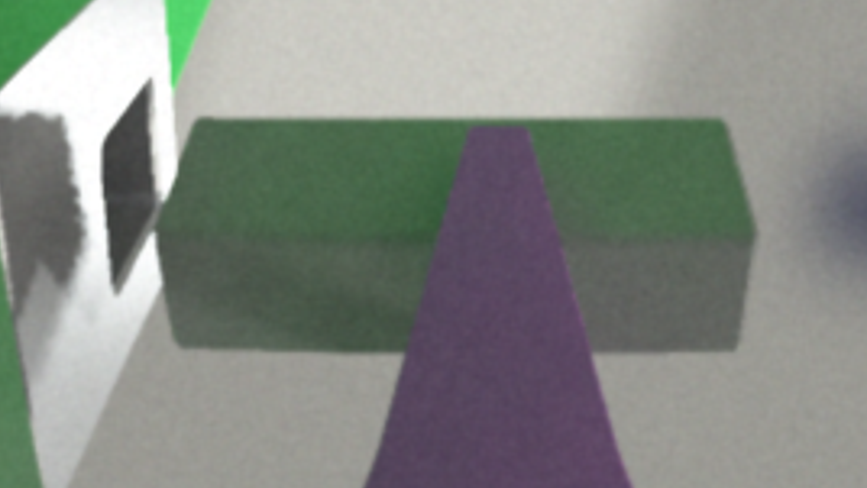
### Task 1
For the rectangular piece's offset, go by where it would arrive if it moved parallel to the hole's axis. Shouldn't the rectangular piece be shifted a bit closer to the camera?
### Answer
No
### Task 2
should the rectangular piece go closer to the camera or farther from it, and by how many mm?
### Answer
farther from the camera, 6 mm
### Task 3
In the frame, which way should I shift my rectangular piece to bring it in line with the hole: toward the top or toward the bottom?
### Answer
top
